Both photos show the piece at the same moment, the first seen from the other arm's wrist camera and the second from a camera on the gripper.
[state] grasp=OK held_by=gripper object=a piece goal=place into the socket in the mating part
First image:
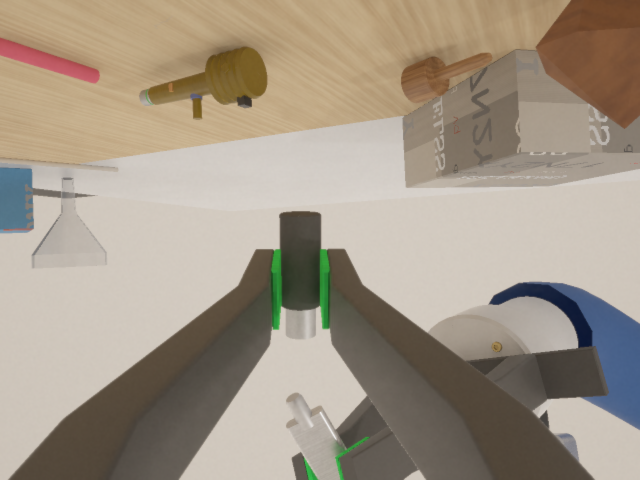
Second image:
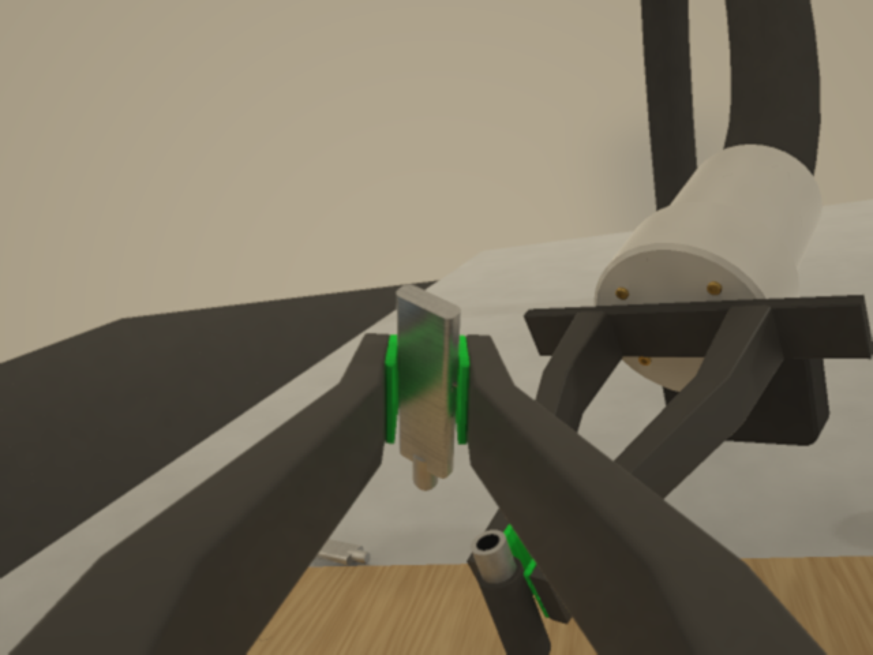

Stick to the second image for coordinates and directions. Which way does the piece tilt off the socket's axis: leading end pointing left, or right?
Left
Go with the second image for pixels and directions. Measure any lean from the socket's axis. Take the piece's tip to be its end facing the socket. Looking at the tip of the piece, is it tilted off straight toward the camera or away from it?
Away
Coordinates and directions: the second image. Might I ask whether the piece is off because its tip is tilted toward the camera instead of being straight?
No
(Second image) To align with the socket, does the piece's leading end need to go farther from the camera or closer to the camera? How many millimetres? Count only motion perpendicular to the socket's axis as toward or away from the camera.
Farther, 3.6 mm
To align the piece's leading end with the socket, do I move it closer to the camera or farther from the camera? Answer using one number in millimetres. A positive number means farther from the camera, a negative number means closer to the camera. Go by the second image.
3.6
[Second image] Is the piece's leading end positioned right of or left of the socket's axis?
Left
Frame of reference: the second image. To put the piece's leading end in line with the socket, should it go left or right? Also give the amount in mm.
Right, 8.6 mm
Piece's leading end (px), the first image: x=292, y=397
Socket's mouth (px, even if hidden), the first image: x=300, y=334
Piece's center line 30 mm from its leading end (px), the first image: x=334, y=468
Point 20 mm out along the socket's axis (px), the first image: x=301, y=397
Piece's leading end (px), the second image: x=425, y=482
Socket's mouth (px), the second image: x=487, y=542
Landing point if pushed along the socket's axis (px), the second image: x=458, y=564
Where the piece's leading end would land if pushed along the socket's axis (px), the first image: x=291, y=324
